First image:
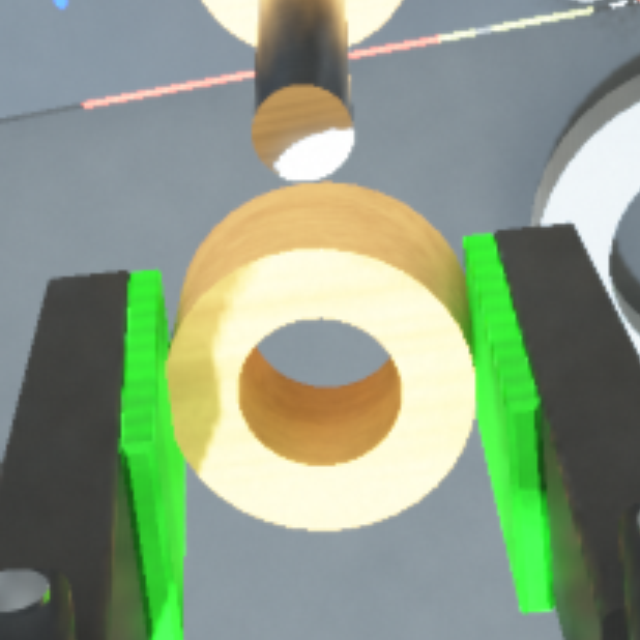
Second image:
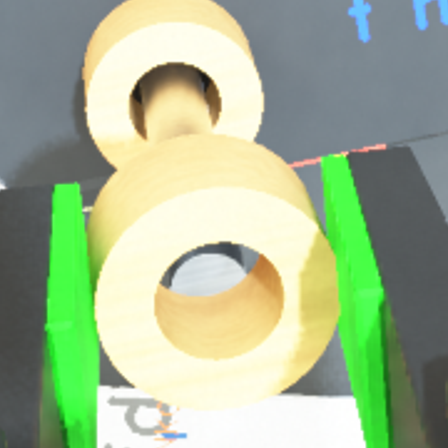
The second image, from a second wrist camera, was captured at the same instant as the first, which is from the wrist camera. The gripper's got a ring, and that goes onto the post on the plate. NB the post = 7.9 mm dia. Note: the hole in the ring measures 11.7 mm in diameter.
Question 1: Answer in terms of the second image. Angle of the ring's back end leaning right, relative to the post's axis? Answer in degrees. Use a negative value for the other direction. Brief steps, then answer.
Leading end at [201, 240]
10 mm back along its center line: [215, 287]
If it were straight, that would be at [210, 287]
The difference has a component of 4.7 px right
At about 11.1 px/mm, that's 4.7 / 11.1 = 0.4 mm
Its back end leans asin(0.4 / 10) = 2° that way, so its leading end points left
Answer: 2

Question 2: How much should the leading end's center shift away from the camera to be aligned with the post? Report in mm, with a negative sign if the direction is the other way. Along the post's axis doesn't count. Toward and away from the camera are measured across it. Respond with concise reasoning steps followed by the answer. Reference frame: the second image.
The second image: leading end at [201, 240], post at [209, 288]
The first image: leading end at [326, 317], post at [302, 133]
Let g be the gap along the axis, d the offset away from the second image's camera, and s the offset to the right in the second image
s ≈ 0.1 mm
In the second image it looks -4.6 mm out along the axis: 0.45 g + 0.89 d = -4.6
In the first image it looks 13.9 mm out along the axis: 0.35 g - 0.92 d + 0.16 s = 13.9
Solving: g = 11.2 mm, d = -10.8 mm
Answer: 10.8

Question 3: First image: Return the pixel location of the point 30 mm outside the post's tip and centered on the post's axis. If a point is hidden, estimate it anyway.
[302, 287]

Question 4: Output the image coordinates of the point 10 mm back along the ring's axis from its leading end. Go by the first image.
[321, 374]

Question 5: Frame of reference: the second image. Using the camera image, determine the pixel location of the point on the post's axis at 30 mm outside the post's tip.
[238, 438]

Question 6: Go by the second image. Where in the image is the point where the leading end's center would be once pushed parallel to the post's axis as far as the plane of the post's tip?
[192, 193]

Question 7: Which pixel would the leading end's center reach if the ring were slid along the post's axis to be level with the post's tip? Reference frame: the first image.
[324, 258]

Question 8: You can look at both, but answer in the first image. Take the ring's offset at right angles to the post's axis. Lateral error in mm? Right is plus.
1.6 mm

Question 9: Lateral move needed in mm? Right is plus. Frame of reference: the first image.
-1.6 mm
